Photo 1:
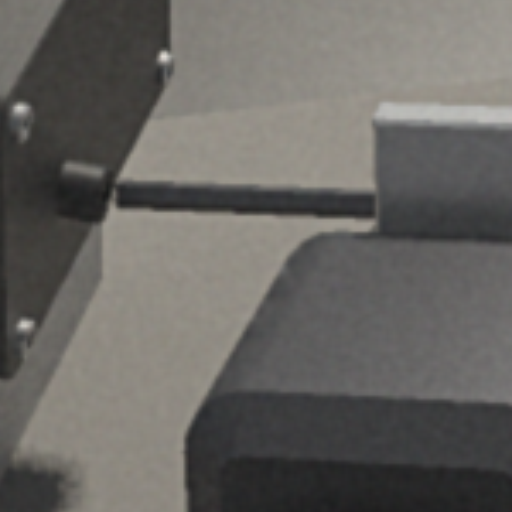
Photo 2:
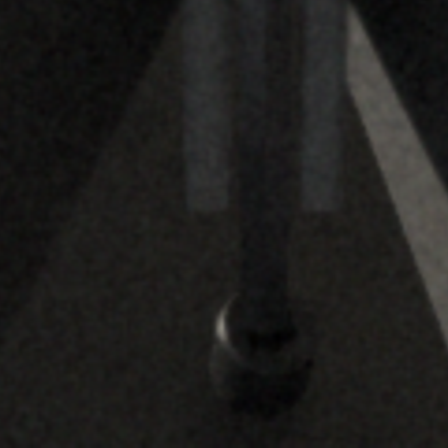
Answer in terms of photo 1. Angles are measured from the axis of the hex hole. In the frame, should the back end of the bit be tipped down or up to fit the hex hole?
down
